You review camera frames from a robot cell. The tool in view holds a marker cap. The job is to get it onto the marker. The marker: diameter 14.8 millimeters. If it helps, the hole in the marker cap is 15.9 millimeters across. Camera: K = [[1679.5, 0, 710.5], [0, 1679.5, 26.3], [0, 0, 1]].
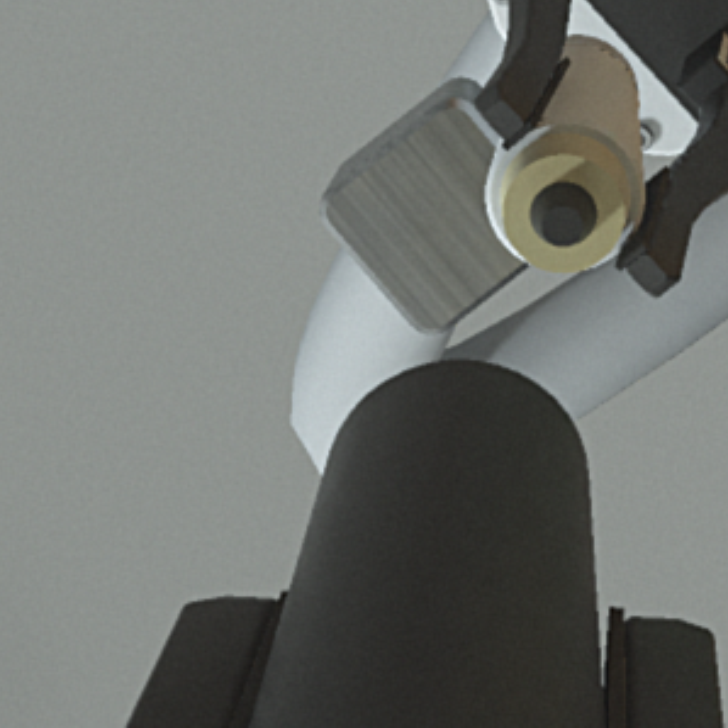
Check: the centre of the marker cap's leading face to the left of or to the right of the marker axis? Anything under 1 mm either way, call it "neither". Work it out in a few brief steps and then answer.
Leading end at [458, 482], marker at [562, 227]
Gap along the axis ≈ 60.5 mm
Pushed straight on, it lands at [510, 244]
Its miss has a component of 48.3 px to the left
Scale that way ≈ 9.49 px/mm
Offset = 48.3 / 9.49 = 5.1 mm
So: left

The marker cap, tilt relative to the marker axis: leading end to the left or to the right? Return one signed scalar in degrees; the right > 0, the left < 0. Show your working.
Leading end at [458, 482]
20 mm back along its center line: [441, 632]
If it were straight, that would be at [426, 624]
The difference has a component of 15.9 px to the right
At about 17.21 px/mm, that's 15.9 / 17.21 = 0.9 mm
Its rear end leans asin(0.9 / 20) = 3° that way, so its leading end points to the left
So: -3

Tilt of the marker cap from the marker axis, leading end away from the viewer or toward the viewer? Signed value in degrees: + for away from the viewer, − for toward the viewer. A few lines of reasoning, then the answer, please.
Leading end at [458, 482]
20 mm back along its center line: [441, 632]
If it were straight, that would be at [426, 624]
The difference has a component of 6.5 px away from the viewer
At about 16.07 px/mm, that's 6.5 / 16.07 = 0.4 mm
Its rear end leans asin(0.4 / 20) = 1° that way, so its leading end points toward the viewer
So: -1

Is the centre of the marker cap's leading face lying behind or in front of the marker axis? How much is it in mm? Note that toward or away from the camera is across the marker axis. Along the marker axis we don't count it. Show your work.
Leading end at [458, 482], marker at [562, 227]
Gap along the axis ≈ 60.5 mm
Pushed straight on, it lands at [510, 244]
Its miss has a component of 24.8 px away from the viewer
Scale that way ≈ 9.19 px/mm
Offset = 24.8 / 9.19 = 2.7 mm
So: behind, 2.7 mm
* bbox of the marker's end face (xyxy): [541, 206, 582, 247]
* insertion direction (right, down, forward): [-0.06, -0.15, 0.99]
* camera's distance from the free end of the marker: 18.0 cm
